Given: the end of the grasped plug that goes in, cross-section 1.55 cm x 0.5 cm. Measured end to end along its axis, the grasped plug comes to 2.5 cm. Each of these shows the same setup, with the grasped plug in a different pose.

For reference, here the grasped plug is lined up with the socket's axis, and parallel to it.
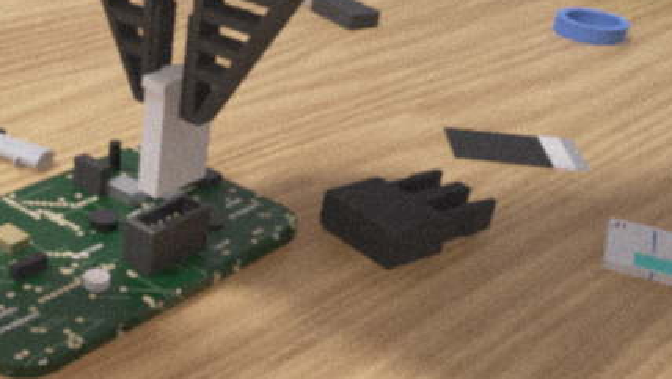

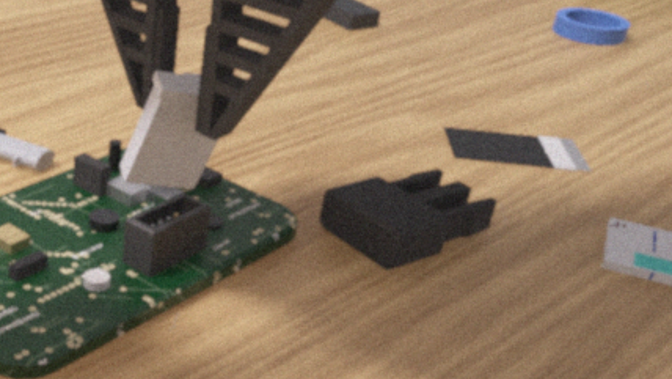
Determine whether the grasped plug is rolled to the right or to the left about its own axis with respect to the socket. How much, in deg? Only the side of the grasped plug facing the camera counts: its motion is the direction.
left, 31 degrees
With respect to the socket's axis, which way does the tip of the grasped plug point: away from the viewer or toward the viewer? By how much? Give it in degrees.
away, 14 degrees
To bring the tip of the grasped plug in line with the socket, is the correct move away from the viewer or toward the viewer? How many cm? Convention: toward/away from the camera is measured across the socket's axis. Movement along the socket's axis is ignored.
away, 0.08 cm
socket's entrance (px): (169,211)
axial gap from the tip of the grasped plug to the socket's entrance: 0.80 cm

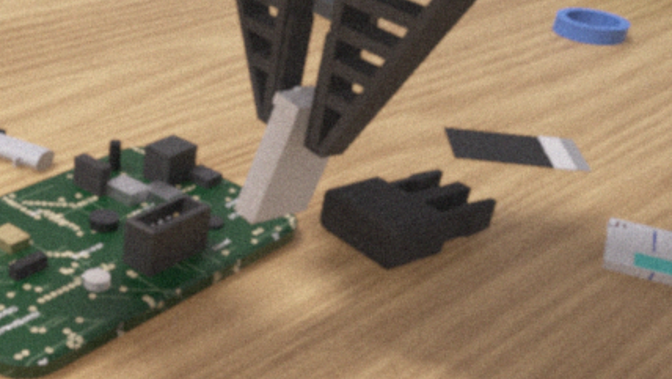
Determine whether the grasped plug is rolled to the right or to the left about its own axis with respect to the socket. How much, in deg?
left, 7 degrees
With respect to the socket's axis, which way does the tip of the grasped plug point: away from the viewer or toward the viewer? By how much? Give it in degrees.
away, 2 degrees
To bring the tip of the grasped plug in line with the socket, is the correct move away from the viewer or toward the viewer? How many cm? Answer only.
away, 1.63 cm
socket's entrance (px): (169,211)
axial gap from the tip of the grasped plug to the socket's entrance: 1.15 cm

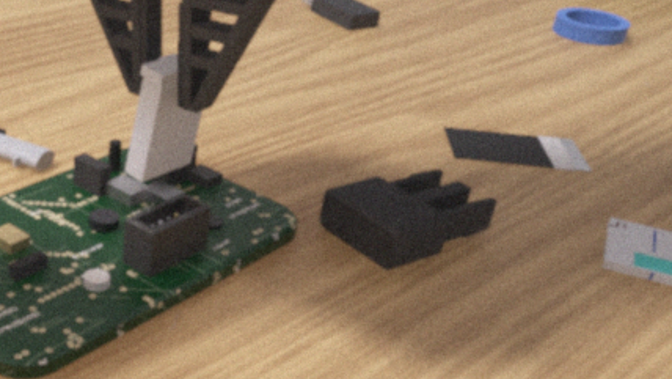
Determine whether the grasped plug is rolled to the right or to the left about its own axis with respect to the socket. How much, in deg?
0 degrees
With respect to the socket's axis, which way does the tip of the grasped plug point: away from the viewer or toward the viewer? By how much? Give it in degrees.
away, 3 degrees
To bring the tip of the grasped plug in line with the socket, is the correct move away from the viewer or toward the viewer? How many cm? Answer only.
toward, 0.64 cm
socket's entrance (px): (169,211)
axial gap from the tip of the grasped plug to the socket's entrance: 0.68 cm

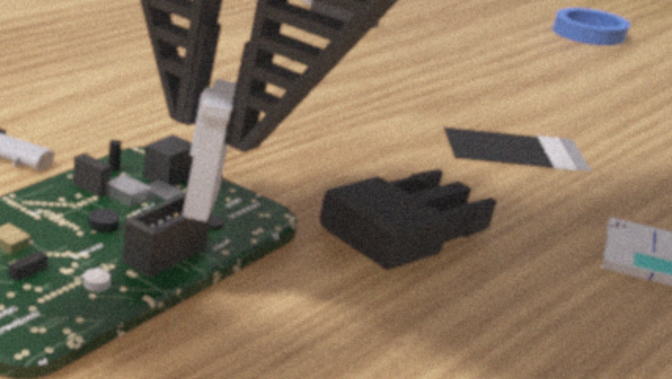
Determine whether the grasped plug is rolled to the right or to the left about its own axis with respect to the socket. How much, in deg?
right, 30 degrees
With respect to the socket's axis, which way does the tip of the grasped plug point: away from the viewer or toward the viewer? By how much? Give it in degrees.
toward, 3 degrees
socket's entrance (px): (169,211)
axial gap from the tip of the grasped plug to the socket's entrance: 0.24 cm

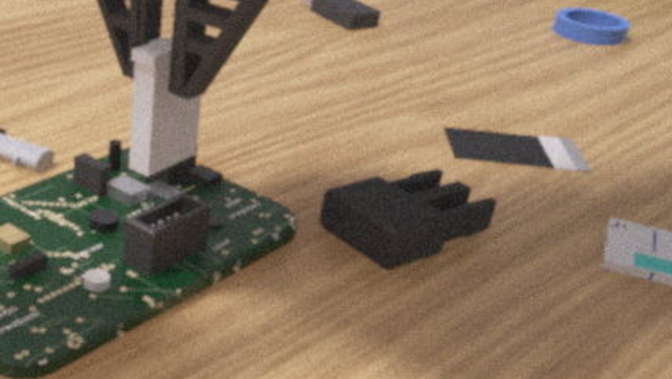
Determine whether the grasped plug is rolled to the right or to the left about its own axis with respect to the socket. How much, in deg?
right, 3 degrees
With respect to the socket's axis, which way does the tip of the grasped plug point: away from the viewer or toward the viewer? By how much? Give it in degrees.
toward, 1 degree
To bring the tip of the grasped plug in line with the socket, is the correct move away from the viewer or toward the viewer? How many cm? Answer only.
away, 0.24 cm
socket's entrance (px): (169,211)
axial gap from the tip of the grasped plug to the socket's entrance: 1.26 cm

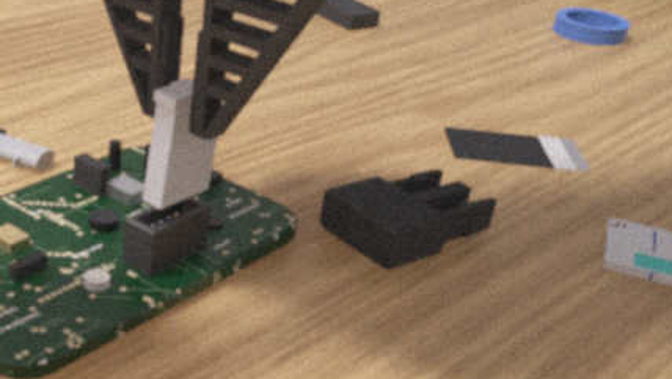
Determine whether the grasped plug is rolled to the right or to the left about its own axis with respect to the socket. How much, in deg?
0 degrees
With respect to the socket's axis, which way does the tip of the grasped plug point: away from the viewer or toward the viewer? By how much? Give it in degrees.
0 degrees
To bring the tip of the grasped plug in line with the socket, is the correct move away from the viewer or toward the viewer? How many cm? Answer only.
toward, 0.12 cm
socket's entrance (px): (169,211)
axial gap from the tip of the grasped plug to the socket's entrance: 0.34 cm

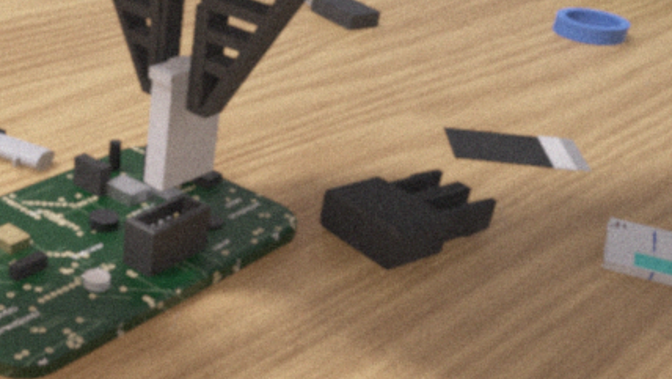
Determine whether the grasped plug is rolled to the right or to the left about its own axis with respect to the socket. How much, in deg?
left, 2 degrees
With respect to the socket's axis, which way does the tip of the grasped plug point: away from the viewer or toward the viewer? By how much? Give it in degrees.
0 degrees
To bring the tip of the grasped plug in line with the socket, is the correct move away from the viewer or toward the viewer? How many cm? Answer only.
away, 0.17 cm
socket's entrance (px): (169,211)
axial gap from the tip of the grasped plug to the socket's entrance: 0.91 cm
